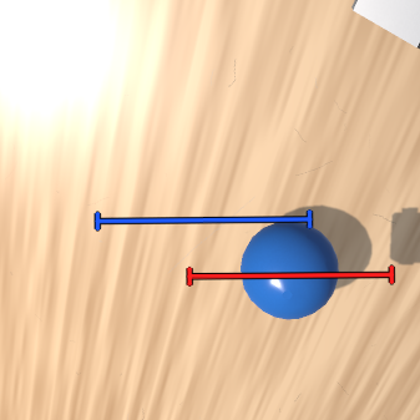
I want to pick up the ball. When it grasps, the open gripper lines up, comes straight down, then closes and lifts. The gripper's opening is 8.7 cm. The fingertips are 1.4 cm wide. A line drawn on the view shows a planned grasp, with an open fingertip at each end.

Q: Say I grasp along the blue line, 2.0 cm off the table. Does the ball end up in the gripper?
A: No.
